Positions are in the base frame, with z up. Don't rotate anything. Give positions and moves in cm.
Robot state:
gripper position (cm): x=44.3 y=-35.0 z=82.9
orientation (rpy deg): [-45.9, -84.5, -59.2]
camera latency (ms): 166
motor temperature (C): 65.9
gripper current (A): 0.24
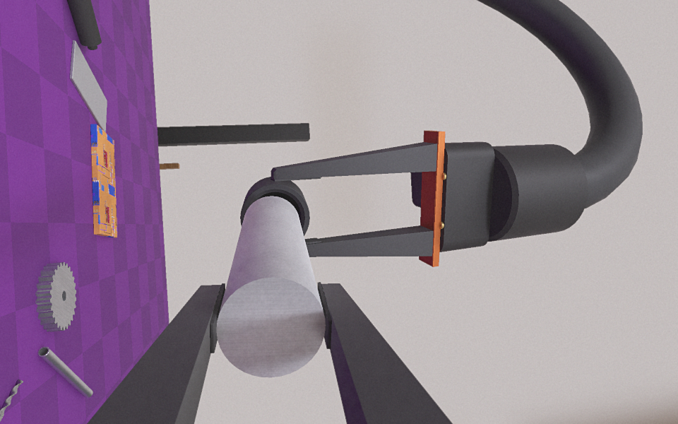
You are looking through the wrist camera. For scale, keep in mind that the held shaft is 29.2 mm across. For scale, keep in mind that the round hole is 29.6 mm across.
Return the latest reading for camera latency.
166 ms
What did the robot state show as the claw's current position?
x=44.3 y=-35.0 z=82.9
